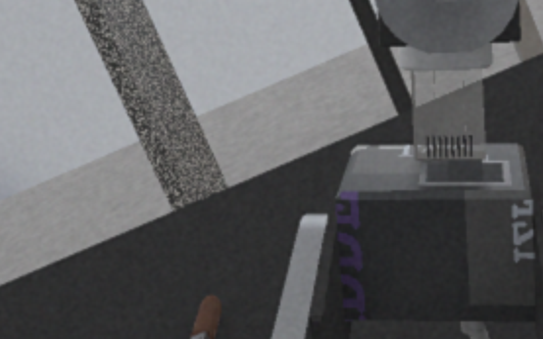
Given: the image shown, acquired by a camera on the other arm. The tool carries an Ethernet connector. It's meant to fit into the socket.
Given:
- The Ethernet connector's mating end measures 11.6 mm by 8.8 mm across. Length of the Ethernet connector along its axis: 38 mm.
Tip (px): (450, 155)
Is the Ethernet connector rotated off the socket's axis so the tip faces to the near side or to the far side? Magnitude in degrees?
9° to the near side
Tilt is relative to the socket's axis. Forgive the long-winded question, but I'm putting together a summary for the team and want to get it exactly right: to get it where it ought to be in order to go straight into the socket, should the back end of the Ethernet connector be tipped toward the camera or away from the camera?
Toward
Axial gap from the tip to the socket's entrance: 1.0 mm
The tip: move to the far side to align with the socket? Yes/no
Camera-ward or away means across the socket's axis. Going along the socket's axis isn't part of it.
No
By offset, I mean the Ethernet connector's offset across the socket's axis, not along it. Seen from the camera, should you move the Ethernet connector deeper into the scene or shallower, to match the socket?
Shallower
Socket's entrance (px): (464, 172)
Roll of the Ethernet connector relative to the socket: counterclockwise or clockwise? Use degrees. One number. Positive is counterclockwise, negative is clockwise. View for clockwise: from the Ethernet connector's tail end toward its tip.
0
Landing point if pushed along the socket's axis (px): (450, 161)
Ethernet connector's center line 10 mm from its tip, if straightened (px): (447, 97)
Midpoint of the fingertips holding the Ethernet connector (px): (451, 31)
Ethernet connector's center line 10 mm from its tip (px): (448, 95)
